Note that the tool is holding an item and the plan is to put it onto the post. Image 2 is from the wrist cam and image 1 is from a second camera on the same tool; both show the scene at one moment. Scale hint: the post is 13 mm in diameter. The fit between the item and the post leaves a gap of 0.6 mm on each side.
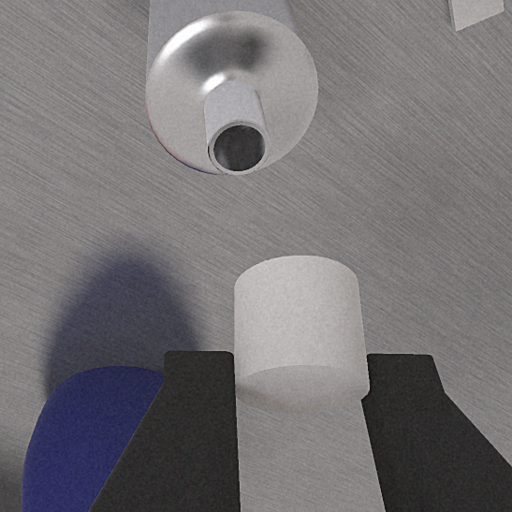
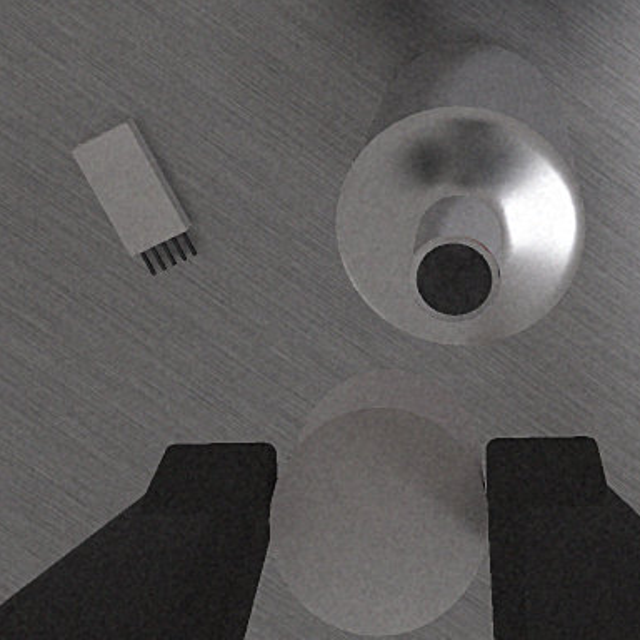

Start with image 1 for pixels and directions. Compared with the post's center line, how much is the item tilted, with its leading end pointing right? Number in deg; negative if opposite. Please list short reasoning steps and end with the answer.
Leading end at [295, 287]
10 mm back along its center line: [298, 346]
If it were straight, that would be at [305, 336]
The difference has a component of 9.0 px left
At about 7.05 px/mm, that's 9.0 / 7.05 = 1.3 mm
Its rear end leans asin(1.3 / 10) = 7° that way, so its leading end points right
So: 7

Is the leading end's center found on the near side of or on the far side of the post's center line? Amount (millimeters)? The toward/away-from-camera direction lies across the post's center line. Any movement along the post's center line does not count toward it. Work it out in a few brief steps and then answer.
Image 1: leading end at [295, 287], post at [239, 148]
Image 2: leading end at [388, 464], post at [454, 279]
Let g be the gap along the axis, d the offset away from image 1's camera, and s the offset to the right in image 1
s ≈ 5.0 mm
In image 1 it looks 21.9 mm out along the axis: 0.52 g + 0.85 d - 0.03 s = 21.9
In image 2 it looks 18.8 mm out along the axis: 0.39 g - 0.86 d + 0.33 s = 18.8
Solving: g = 43.1 mm, d = -0.4 mm
So: 0.4 mm to the near side

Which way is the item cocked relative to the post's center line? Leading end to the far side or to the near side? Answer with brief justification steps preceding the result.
If it were straight, the item would be seen about 45° from end-on
It's seen about 60° from end-on
Its rear end leans 60 - 45 = 15° to the far side, so its leading end points to the near side
So: near side
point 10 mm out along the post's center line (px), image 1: [243, 176]
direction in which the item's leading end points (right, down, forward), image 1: [0.03, -0.88, 0.48]
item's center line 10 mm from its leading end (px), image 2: [383, 495]
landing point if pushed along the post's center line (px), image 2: [420, 290]
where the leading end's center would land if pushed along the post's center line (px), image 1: [263, 141]
